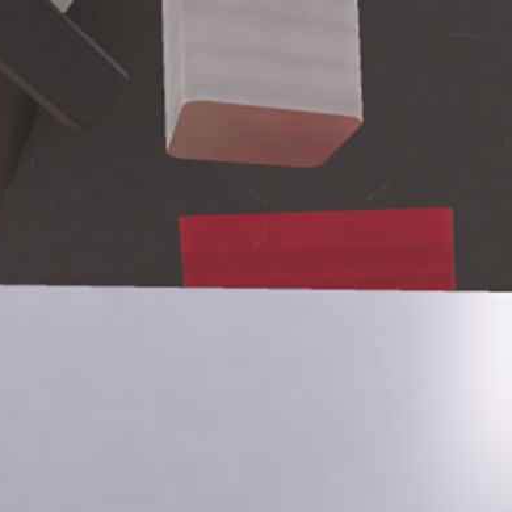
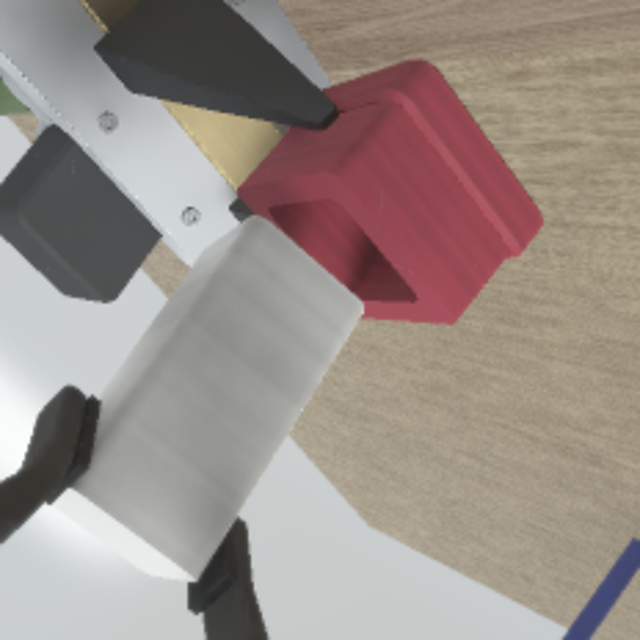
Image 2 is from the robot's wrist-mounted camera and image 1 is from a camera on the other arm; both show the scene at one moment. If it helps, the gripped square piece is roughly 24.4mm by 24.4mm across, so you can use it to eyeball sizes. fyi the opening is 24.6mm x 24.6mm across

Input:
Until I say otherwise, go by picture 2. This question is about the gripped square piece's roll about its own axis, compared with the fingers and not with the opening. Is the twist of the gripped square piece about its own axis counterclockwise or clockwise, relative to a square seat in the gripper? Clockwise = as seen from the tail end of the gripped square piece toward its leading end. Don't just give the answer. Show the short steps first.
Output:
Across its leading end, its midline runs from (226, 233) to (333, 324)
Square in the fingers, that would run from (229, 231) to (330, 325)
So it's rolled about 5° counterclockwise
So: Counterclockwise

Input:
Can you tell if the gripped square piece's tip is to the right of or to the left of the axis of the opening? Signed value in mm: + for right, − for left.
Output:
-5.0

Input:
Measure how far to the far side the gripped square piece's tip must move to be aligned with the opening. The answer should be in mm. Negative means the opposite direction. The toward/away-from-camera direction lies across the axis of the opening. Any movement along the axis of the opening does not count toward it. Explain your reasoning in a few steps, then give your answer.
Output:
Picture 2: leading end at (280, 279), opening at (340, 253)
Picture 1: leading end at (260, 138), opening at (308, 220)
Let g be the gap along the axis, d the offset away from picture 2's camera, and s the offset to the right in picture 2
s ≈ -5.0 mm
In picture 2 it looks 9.7 mm out along the axis: 0.92 g + 0.39 d + 0.01 s = 9.7
In picture 1 it looks -6.1 mm across the axis (right is positive): 0.49 d + 0.87 s = -6.1
Solving: g = 12.1 mm, d = -3.6 mm
So: +3.6

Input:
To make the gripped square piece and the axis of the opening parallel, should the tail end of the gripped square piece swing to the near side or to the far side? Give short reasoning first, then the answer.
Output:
If it were straight, the gripped square piece would be seen about 71° from end-on
It's seen about 63° from end-on
Its tail end leans 71 - 63 = 8° to the near side, so its leading end points to the far side
So: Far side

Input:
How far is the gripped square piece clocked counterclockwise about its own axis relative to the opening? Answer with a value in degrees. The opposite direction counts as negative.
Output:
+10

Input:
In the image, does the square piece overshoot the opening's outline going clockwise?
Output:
No.

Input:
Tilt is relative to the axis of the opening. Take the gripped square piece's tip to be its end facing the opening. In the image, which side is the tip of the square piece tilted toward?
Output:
Left

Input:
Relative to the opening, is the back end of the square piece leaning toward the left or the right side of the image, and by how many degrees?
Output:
Toward the right side, 6 degrees
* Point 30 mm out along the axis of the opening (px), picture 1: (295, 7)
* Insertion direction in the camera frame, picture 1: [0.05, 0.99, 0.12]
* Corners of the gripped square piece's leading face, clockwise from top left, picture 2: (199, 252), (257, 211), (371, 309), (299, 336)
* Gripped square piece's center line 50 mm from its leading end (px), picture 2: (116, 525)
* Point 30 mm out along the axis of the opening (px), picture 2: (233, 381)
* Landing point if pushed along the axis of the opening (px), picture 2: (323, 228)
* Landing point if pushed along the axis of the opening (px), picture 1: (266, 222)
